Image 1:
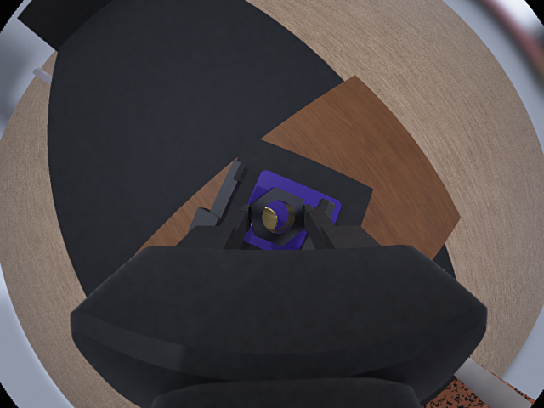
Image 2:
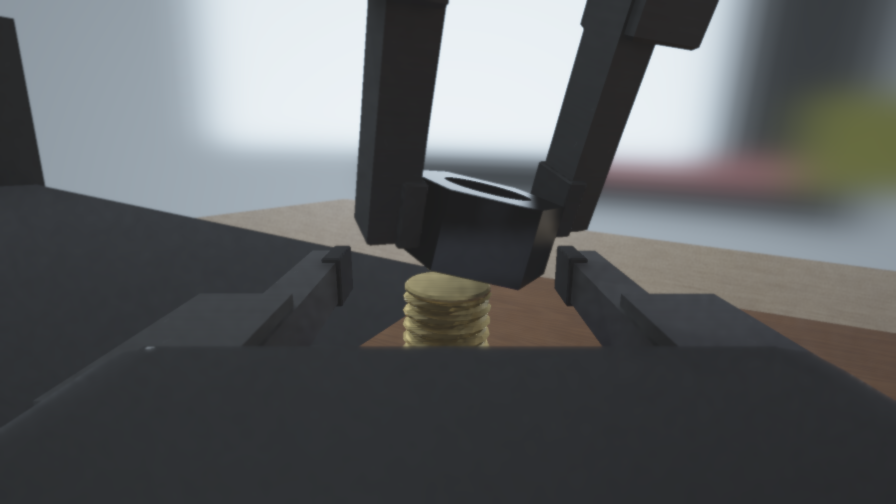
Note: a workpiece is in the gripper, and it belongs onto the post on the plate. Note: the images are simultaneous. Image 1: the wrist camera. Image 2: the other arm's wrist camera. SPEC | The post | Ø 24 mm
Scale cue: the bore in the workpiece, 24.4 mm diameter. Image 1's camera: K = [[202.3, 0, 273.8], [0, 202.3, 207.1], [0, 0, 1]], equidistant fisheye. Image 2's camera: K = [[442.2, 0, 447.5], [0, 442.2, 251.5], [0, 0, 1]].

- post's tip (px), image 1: (263, 220)
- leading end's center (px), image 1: (274, 214)
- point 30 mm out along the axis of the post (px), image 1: (261, 221)
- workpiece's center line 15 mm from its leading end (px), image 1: (277, 216)
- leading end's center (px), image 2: (469, 258)
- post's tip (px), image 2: (447, 283)
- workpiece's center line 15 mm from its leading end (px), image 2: (482, 207)
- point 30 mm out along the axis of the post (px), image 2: (451, 169)
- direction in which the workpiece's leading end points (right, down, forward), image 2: [-0.23, 0.94, 0.26]
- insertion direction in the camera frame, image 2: [-0.03, 0.97, 0.24]
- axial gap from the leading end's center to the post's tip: 5 mm
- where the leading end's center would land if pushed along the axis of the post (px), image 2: (468, 274)
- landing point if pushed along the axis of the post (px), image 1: (274, 214)
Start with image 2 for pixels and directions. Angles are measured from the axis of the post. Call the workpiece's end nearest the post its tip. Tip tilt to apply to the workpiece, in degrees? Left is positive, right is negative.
-12°
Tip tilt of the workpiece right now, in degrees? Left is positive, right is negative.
+12°
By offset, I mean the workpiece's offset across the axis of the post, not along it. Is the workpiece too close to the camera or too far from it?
Too far
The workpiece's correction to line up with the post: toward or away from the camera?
Toward
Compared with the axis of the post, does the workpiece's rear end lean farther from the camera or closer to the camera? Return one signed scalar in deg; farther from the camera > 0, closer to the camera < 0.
-1
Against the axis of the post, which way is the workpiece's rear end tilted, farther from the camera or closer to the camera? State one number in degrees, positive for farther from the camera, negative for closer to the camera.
-1
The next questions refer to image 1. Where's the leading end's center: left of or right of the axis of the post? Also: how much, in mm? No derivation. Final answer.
9 mm right
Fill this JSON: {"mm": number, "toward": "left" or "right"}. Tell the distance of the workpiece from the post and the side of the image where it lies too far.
{"mm": 9, "toward": "right"}
